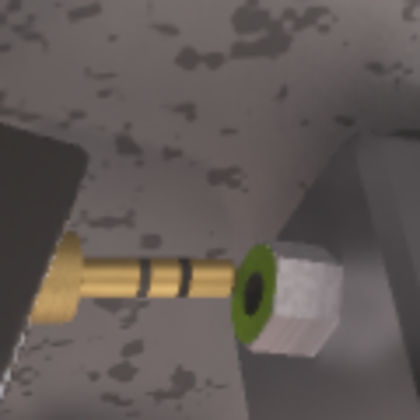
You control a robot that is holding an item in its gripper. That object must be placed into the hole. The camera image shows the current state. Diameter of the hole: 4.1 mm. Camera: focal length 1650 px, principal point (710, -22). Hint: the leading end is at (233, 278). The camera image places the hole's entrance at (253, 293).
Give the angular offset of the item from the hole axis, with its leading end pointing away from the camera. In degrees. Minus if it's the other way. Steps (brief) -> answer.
Leading end at (233, 278)
10 mm back along its center line: (119, 277)
If it were straight, that would be at (125, 264)
The difference has a component of 5.0 px away from the camera
At about 4.18 px/mm, that's 5.0 / 4.18 = 1.2 mm
Its back end leans asin(1.2 / 10) = 7° that way, so its leading end points towards the camera
So: -7
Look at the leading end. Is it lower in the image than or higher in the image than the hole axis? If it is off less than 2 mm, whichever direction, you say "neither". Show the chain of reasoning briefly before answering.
Leading end at (233, 278), hole at (253, 293)
Gap along the axis ≈ 1.7 mm
Pushed straight in, it lands at (250, 280)
Its miss has a component of 12.7 px up in the image
Scale that way ≈ 11.28 px/mm
Offset = 12.7 / 11.28 = 1.1 mm
So: neither
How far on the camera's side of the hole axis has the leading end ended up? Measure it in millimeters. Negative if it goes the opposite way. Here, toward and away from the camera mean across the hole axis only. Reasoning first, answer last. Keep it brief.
Leading end at (233, 278), hole at (253, 293)
Gap along the axis ≈ 1.7 mm
Pushed straight in, it lands at (250, 280)
Its miss has a component of 5.2 px away from the camera
Scale that way ≈ 4.68 px/mm
Offset = 5.2 / 4.68 = 1.1 mm
So: -1.1
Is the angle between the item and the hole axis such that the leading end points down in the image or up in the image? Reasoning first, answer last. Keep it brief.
Leading end at (233, 278)
10 mm back along its center line: (119, 277)
If it were straight, that would be at (125, 264)
The difference has a component of 13.3 px down in the image
At about 11.77 px/mm, that's 13.3 / 11.77 = 1.1 mm
Its back end leans asin(1.1 / 10) = 6° that way, so its leading end points up in the image
So: Up
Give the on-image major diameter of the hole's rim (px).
47
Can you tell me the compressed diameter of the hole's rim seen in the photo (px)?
19
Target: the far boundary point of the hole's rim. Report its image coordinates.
(244, 292)
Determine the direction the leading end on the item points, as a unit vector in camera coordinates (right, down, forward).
[0.84, 0.10, 0.53]
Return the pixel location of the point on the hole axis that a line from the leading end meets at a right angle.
(235, 291)
